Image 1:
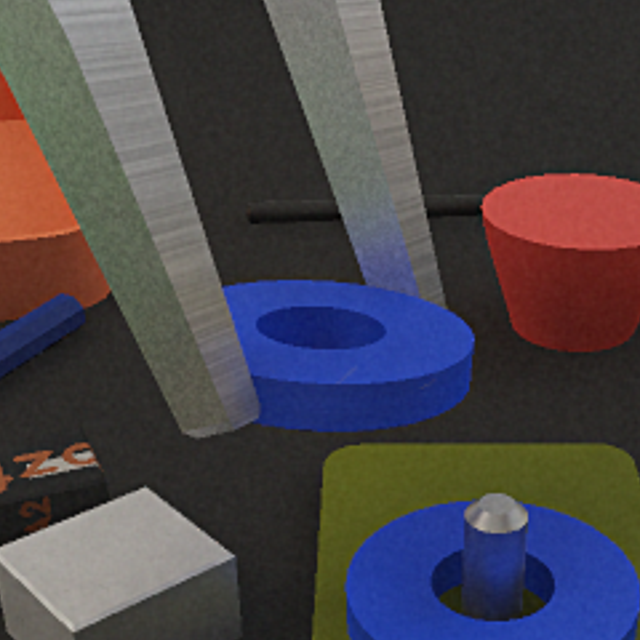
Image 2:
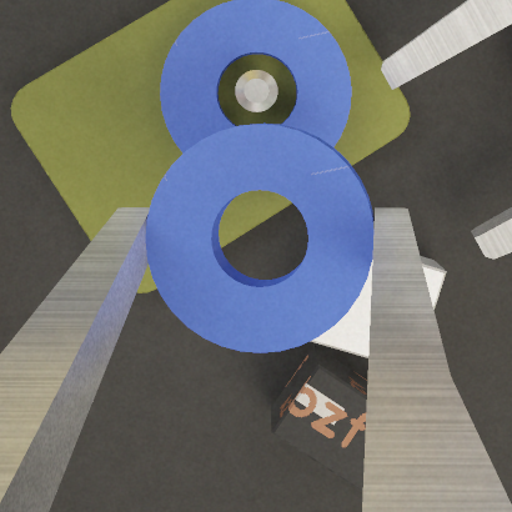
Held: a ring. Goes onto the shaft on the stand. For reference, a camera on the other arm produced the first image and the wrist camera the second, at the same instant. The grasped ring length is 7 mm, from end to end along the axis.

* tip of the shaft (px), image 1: (497, 503)
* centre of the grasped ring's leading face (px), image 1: (319, 371)
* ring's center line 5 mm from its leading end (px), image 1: (320, 340)
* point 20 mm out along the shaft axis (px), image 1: (503, 384)
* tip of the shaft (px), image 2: (256, 90)
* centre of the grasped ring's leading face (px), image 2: (265, 233)
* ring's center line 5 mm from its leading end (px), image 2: (261, 237)
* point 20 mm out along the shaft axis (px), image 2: (255, 88)
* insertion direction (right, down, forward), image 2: [-0.14, 0.00, 0.99]
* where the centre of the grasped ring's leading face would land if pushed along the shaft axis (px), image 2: (265, 224)
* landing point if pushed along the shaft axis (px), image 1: (322, 454)
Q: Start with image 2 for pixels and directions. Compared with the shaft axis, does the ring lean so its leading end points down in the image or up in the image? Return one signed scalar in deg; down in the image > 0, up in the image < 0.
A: -0.4
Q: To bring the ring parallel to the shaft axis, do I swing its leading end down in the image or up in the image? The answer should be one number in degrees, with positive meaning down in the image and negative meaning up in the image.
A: +0.4
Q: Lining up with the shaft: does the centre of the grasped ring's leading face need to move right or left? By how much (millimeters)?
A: 2 mm left
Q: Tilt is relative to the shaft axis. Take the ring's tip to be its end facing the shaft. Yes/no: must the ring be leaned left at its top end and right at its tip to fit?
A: no
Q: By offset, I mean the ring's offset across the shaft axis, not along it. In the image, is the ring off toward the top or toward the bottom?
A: Bottom
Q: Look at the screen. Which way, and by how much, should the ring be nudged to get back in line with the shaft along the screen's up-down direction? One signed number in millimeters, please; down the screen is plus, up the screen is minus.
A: -30 mm
